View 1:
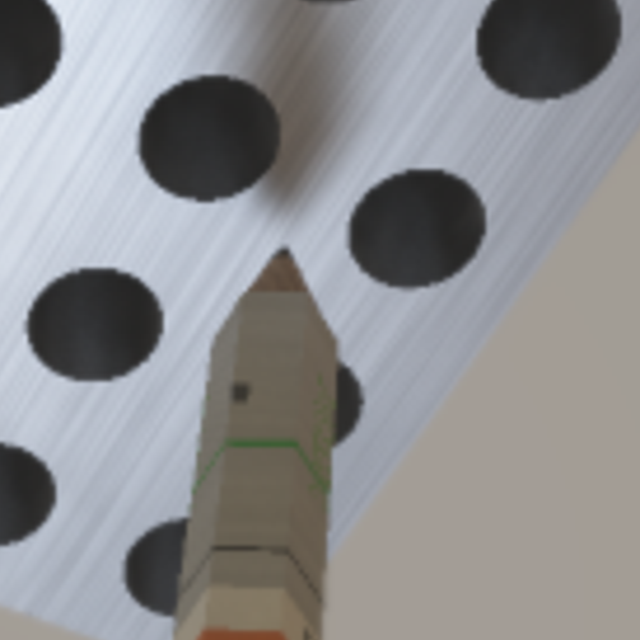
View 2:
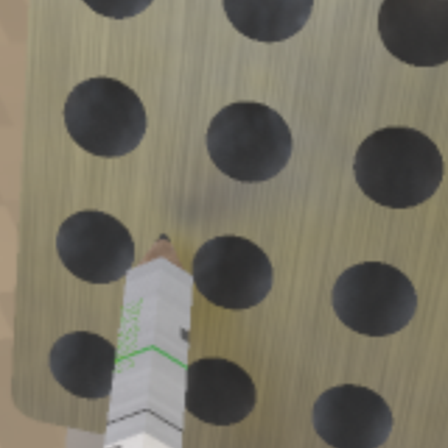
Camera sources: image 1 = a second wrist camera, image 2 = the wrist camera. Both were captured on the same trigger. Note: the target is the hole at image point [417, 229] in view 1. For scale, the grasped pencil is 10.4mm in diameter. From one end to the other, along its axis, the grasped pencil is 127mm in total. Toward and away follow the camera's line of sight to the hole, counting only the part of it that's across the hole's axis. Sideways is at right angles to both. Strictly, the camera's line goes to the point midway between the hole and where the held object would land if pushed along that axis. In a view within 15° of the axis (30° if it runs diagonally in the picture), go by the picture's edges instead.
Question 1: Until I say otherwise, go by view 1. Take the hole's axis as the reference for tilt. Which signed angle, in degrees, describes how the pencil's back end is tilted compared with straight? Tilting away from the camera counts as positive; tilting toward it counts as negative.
-8°
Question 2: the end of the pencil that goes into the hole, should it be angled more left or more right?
left
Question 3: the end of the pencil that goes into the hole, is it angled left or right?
right
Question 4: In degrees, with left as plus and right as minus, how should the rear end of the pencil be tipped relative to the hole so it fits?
-8°
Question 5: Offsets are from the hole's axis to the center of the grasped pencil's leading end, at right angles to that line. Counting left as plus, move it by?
-12 mm
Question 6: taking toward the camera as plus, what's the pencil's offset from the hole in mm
+3 mm
